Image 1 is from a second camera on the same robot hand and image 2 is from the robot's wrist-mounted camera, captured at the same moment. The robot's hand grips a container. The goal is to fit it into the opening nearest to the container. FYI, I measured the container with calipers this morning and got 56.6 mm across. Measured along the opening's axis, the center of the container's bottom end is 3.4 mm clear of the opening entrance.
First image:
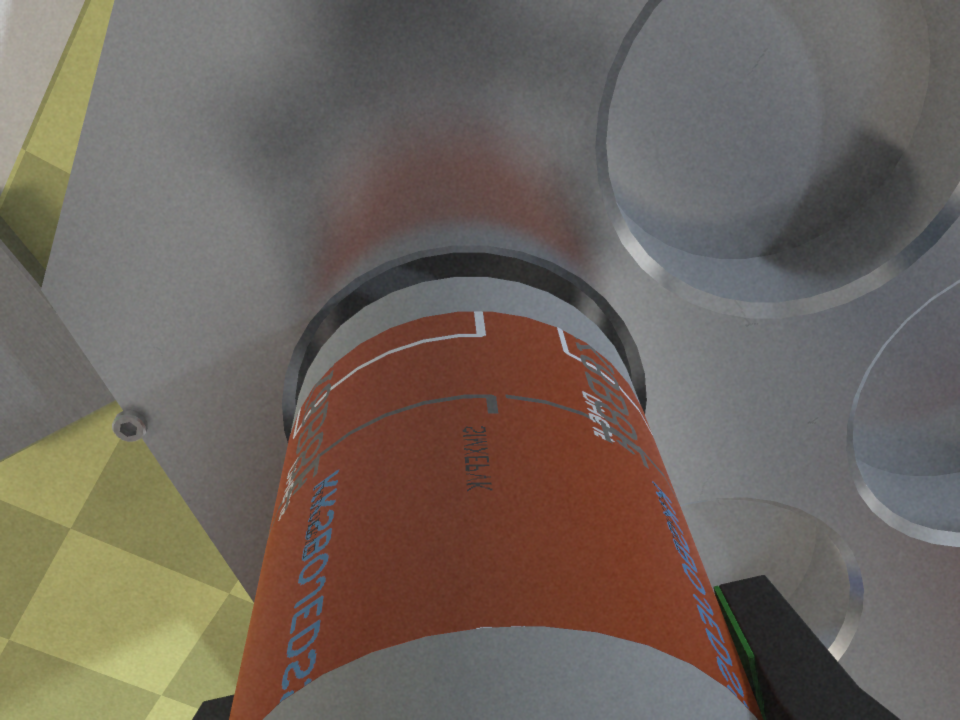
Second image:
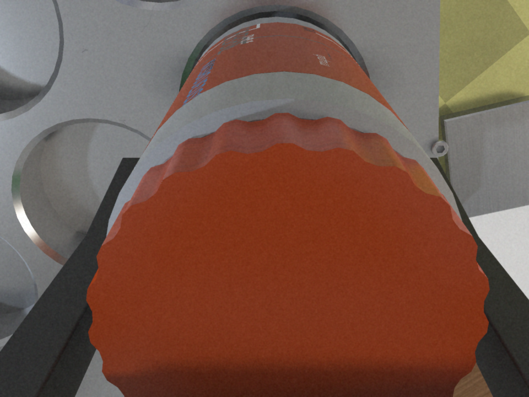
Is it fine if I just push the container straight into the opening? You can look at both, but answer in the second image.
Yes. It's lined up and straight, so guide it straight in.
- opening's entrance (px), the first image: [466, 415]
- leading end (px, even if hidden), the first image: [466, 426]
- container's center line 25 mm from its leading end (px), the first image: [474, 518]
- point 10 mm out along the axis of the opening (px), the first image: [469, 447]
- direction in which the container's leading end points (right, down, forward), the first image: [-0.06, -0.48, 0.87]
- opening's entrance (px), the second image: [275, 107]
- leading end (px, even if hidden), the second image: [275, 110]
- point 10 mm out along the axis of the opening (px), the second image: [275, 116]
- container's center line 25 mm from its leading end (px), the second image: [277, 135]
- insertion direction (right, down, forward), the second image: [0.00, -0.44, 0.90]
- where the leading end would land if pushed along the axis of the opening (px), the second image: [275, 107]
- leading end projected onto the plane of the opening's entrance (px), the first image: [466, 415]
